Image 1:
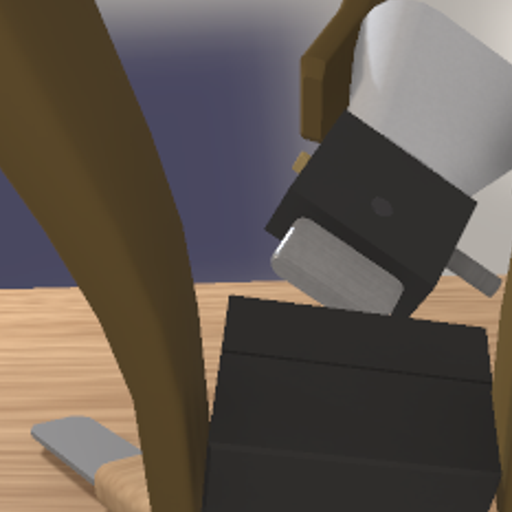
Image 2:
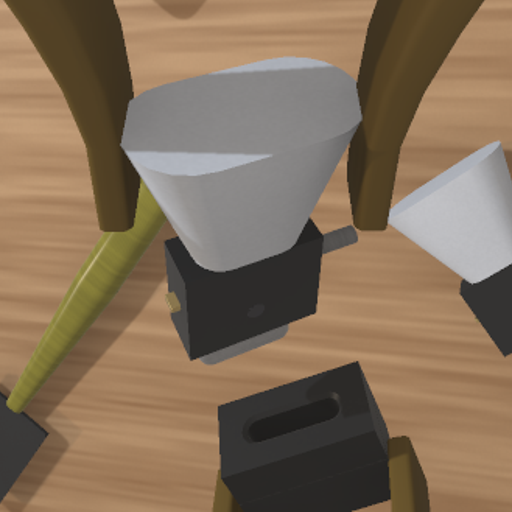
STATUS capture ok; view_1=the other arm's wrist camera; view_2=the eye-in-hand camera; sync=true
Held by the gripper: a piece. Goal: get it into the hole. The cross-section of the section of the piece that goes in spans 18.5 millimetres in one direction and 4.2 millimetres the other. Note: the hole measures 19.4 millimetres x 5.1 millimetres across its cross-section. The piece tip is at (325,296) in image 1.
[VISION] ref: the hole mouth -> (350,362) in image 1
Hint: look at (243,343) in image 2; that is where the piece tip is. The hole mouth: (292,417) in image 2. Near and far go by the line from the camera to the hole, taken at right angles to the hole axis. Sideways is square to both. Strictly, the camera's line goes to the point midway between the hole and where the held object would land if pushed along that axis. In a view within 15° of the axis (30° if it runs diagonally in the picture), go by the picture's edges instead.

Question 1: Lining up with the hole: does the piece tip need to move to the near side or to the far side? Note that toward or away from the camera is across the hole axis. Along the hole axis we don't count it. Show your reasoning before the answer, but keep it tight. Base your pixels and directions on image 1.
Image 1: leading end at (325,296), hole at (350,362)
Image 2: leading end at (243,343), hole at (292,417)
Let g be the gap along the axis, d the offset away from image 1's camera, and s the offset to the right in image 1
s ≈ -3.5 mm
In image 1 it looks 9.1 mm out along the axis: 0.68 g - 0.73 d - 0.01 s = 9.1
In image 2 it looks 16.2 mm out along the axis: 0.63 g + 0.71 d - 0.31 s = 16.2
Solving: g = 18.5 mm, d = 4.8 mm
So: near side

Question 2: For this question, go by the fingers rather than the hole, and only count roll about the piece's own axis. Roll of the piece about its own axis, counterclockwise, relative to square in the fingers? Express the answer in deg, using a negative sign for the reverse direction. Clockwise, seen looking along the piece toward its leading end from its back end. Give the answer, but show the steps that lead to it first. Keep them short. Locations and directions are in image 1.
Across its leading end, its midline runs from (273,261) to (377,330)
Square in the fingers, that would run from (268,278) to (383,314)
So it's rolled about 24° counterclockwise
So: +24

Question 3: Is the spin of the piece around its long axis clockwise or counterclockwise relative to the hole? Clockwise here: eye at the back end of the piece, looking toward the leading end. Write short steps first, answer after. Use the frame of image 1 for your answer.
Across its leading end, its midline runs from (273,261) to (377,330)
Matched to the hole, that would run from (269,273) to (383,318)
So it's rolled about 19° counterclockwise
So: counterclockwise

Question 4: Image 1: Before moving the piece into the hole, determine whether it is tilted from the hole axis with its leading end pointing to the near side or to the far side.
far side
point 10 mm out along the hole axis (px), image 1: (351,310)
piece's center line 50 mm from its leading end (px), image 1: (439,106)
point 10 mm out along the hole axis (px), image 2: (275,387)
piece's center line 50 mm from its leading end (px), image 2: (244,144)
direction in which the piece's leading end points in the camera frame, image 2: [-0.04, 0.77, 0.64]
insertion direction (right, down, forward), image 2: [0.32, 0.77, 0.55]
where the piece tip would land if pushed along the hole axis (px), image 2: (275,400)
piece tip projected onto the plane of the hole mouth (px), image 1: (321,389)

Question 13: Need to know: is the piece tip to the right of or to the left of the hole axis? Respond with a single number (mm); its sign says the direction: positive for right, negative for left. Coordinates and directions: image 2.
-1.2

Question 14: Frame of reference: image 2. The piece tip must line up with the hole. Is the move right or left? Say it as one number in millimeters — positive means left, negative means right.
-1.2
